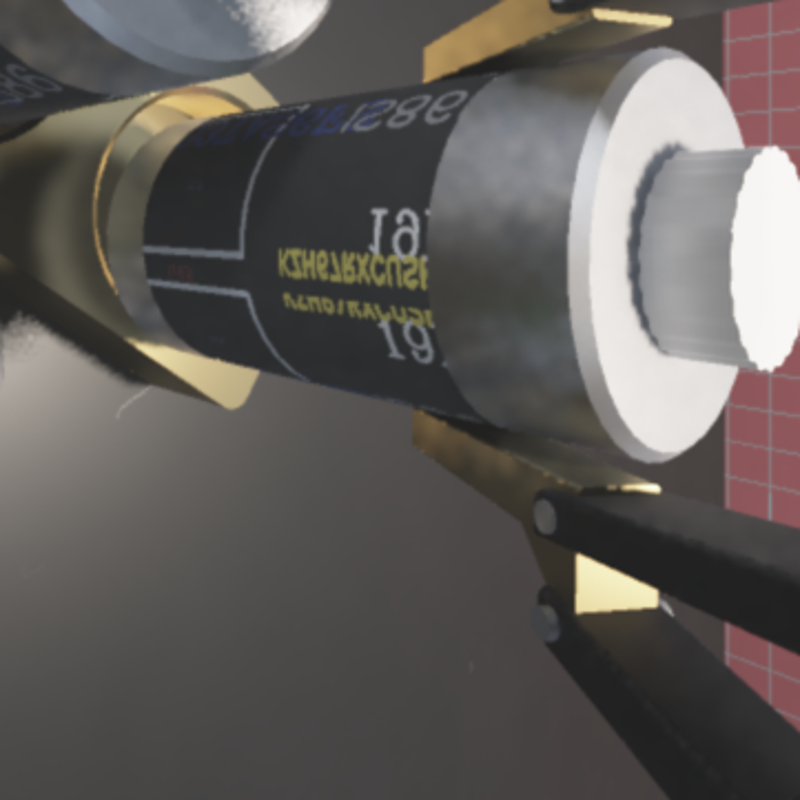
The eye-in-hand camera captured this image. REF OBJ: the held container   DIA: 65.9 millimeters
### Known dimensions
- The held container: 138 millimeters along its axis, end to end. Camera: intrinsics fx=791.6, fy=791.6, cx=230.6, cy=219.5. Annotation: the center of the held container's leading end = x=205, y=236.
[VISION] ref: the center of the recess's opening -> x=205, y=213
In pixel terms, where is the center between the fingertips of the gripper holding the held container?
x=447, y=245

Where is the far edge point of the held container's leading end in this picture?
x=285, y=236

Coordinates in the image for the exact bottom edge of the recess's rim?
x=203, y=332

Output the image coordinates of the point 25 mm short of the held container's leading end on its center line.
x=263, y=238

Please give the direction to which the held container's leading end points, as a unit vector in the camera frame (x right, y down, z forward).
[-0.63, -0.01, 0.78]

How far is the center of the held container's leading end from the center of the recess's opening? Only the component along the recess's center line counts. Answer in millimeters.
8.8 mm

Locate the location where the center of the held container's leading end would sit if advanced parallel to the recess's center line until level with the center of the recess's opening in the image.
x=186, y=235

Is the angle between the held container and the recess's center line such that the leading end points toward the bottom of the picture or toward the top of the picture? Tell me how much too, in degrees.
0°

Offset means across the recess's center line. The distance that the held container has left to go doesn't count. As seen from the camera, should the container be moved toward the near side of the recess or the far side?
far

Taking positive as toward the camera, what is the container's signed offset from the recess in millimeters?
+6.6 mm
